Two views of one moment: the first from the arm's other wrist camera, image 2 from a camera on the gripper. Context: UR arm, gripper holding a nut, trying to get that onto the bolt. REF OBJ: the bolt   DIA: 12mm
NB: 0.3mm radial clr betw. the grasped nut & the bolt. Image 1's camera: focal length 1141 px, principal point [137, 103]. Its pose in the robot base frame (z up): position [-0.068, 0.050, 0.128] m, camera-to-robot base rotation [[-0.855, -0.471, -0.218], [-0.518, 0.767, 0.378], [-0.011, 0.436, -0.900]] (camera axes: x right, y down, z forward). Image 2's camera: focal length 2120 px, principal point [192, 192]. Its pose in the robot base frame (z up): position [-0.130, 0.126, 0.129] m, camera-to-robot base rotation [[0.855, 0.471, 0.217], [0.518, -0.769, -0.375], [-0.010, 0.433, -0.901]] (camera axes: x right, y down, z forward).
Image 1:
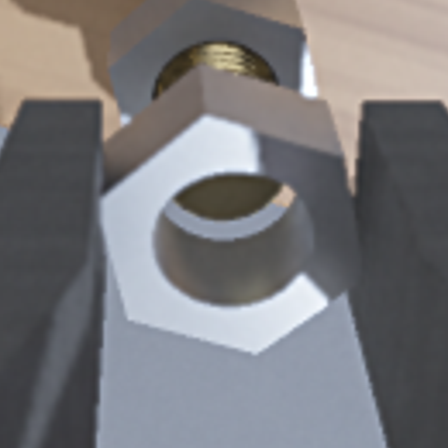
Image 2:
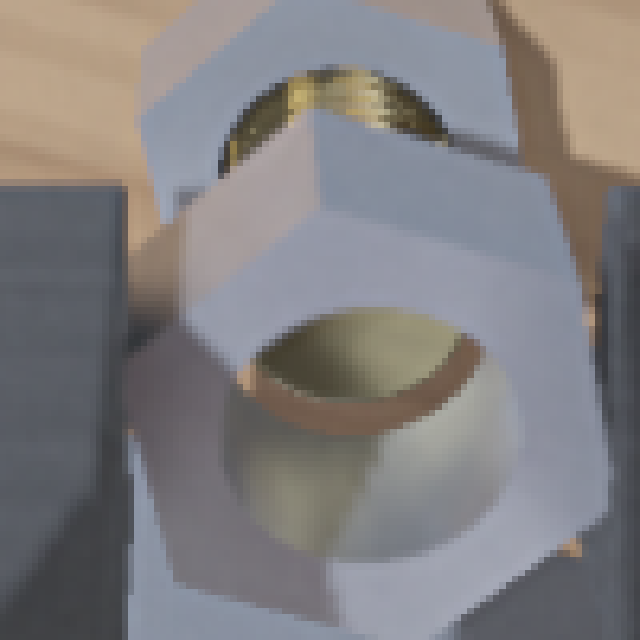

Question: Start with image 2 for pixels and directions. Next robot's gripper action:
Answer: It's lined up and straight, so slide it straight on.
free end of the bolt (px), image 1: [224, 167]
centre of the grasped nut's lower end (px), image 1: [225, 177]
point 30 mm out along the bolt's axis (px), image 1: [251, 396]
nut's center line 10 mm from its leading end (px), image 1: [232, 240]
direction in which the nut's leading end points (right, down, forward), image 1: [0.01, -0.43, 0.90]
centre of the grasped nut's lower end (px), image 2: [355, 319]
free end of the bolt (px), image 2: [352, 302]
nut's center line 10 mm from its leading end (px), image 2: [369, 436]
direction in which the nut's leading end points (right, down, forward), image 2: [0.01, -0.43, 0.90]
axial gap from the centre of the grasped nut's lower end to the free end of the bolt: 2 mm
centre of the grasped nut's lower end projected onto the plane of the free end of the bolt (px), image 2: [353, 302]
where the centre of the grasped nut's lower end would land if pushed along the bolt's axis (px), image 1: [223, 167]

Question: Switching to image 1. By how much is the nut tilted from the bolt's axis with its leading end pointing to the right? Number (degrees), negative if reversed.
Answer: 0
